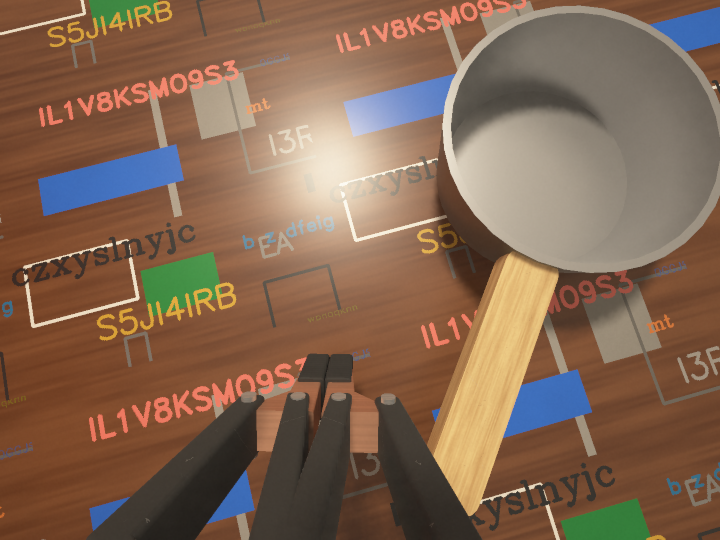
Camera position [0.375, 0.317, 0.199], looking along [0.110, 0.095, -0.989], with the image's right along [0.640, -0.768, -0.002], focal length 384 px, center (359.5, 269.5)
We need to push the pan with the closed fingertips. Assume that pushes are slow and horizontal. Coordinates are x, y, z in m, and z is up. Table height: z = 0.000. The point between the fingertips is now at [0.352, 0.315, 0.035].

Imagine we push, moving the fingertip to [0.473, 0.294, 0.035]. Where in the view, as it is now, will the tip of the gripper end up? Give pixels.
[541, 187]

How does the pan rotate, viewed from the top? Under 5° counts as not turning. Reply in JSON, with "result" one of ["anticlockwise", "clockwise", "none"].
{"result": "none"}

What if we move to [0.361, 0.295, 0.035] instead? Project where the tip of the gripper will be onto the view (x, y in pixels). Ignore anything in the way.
[379, 386]

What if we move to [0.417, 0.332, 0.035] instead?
[395, 229]

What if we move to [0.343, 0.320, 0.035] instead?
[304, 380]
